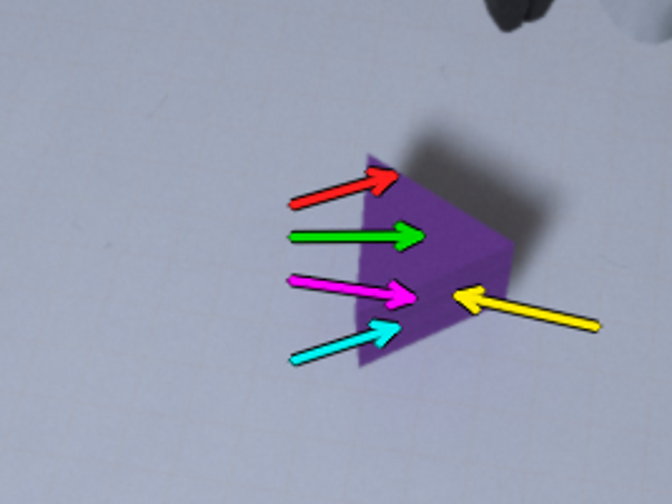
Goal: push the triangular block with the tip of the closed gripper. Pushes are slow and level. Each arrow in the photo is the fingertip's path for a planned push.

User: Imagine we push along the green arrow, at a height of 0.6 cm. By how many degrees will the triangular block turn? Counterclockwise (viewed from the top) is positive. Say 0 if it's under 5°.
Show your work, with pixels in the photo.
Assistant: The push goes from [293, 237] to [419, 236].
In the photo, it goes mostly right.
The center of mass is at [411, 265]. Projected to the push's height, it's at [411, 285].
The push's line passes above the center of mass.
Pushing right, above the center of mass, turns it clockwise.
Answer: -58
